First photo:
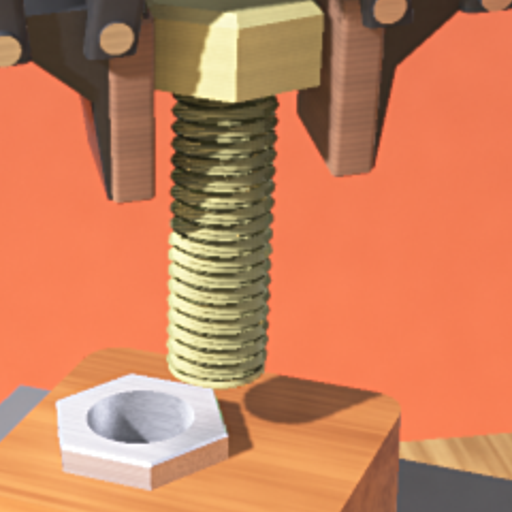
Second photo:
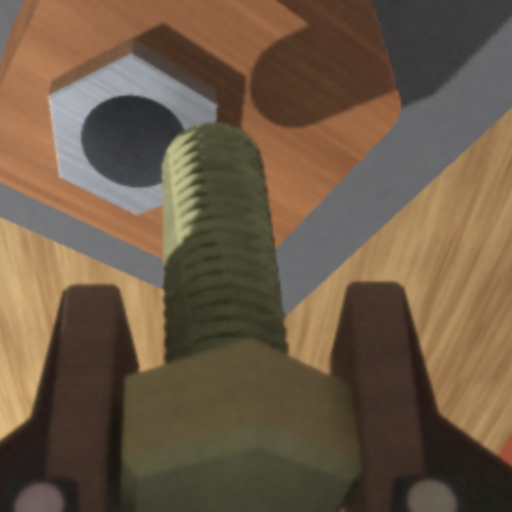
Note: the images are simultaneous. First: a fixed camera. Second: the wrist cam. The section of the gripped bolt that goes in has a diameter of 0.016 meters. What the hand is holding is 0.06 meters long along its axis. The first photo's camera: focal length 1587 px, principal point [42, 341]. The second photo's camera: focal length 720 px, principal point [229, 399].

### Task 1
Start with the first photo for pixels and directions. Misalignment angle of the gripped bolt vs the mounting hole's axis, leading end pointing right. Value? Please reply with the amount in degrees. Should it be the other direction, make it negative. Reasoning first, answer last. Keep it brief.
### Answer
Leading end at [216, 367]
50 mm back along its center line: [226, 59]
If it were straight, that would be at [213, 60]
The difference has a component of 13.3 px right
At about 6.98 px/mm, that's 13.3 / 6.98 = 1.9 mm
Its rear end leans asin(1.9 / 50) = 2° that way, so its leading end points left
Final answer: -2

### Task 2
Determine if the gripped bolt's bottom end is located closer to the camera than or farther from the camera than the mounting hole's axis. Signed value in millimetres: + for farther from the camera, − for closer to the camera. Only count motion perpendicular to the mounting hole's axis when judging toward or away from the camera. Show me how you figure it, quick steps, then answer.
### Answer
The first photo: leading end at [216, 367], mounting hole at [140, 416]
The second photo: leading end at [213, 164], mounting hole at [134, 144]
Let g be the gap along the axis, d the offset away from the first photo's camera, and s the offset to the right in the first photo
s ≈ 12.3 mm
In the first photo it looks 7.3 mm out along the axis: 0.87 g + 0.49 d - 0.01 s = 7.3
In the second photo it looks 1.3 mm out along the axis: 0.57 g - 0.82 d = 1.3
Solving: g = 6.8 mm, d = 3.1 mm
Final answer: 3.1

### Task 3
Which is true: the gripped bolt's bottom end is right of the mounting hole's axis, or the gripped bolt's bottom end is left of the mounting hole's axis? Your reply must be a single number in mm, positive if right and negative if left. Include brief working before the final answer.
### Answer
Leading end at [216, 367], mounting hole at [140, 416]
Gap along the axis ≈ 6.8 mm
Pushed straight in, it lands at [217, 405]
Its miss has a component of 77.4 px right
Scale that way ≈ 6.29 px/mm
Offset = 77.4 / 6.29 = 12.3 mm
Final answer: 12.3
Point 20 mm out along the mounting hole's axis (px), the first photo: [135, 302]
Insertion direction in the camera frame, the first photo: [0.06, 0.89, 0.45]
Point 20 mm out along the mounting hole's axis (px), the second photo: [126, 226]
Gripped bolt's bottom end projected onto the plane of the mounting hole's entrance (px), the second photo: [212, 138]

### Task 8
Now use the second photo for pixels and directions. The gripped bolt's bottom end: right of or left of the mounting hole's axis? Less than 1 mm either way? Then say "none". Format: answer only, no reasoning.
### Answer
Right

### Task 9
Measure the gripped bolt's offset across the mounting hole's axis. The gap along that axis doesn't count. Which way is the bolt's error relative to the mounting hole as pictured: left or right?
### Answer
Right
